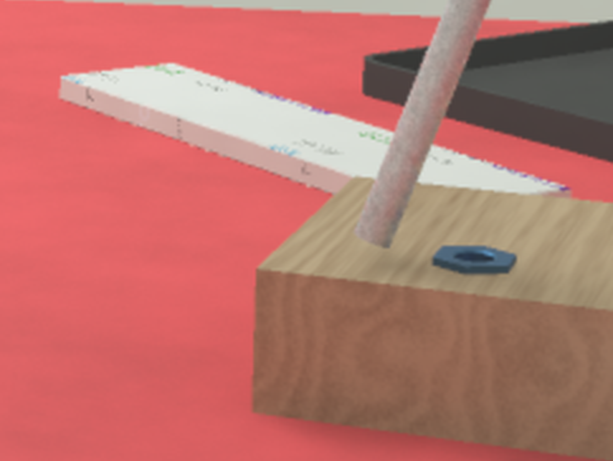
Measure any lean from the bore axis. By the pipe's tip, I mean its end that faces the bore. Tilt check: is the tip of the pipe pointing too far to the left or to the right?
left

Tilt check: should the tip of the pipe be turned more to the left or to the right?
right

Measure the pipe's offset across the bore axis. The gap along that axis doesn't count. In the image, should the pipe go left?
No

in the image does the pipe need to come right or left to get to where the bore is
right

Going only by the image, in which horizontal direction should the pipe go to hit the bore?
Rightward
